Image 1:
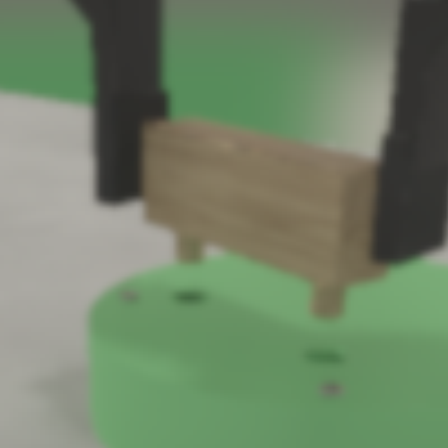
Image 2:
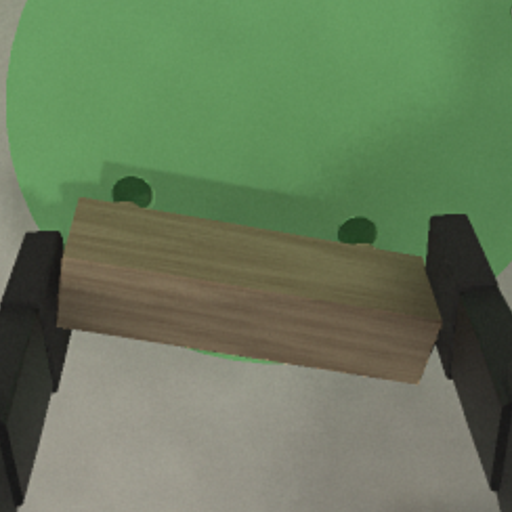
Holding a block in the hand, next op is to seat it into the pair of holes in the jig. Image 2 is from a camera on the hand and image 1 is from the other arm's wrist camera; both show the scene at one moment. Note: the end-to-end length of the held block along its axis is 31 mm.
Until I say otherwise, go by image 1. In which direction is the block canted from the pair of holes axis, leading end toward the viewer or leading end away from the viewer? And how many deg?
0°

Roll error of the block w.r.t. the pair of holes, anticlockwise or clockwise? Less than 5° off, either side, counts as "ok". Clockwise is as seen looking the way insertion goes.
ok

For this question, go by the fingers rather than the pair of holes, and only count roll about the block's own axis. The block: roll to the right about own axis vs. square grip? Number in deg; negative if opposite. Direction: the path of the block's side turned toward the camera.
-14
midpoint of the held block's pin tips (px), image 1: (253, 286)
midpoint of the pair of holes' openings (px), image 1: (252, 323)
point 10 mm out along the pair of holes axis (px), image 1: (254, 279)
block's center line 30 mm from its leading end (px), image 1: (258, 144)
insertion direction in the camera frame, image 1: [0.00, 0.88, 0.47]
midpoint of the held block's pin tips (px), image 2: (245, 236)
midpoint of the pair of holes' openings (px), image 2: (246, 216)
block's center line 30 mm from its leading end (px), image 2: (248, 322)
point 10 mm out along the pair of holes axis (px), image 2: (247, 240)
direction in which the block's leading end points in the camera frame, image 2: [0.01, -0.56, 0.83]
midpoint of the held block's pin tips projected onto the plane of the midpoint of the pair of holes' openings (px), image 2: (244, 216)
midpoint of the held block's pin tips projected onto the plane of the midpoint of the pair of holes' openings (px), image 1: (251, 323)

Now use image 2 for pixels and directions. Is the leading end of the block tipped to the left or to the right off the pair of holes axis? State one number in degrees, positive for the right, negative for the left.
0

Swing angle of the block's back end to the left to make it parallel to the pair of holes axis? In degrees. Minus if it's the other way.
0
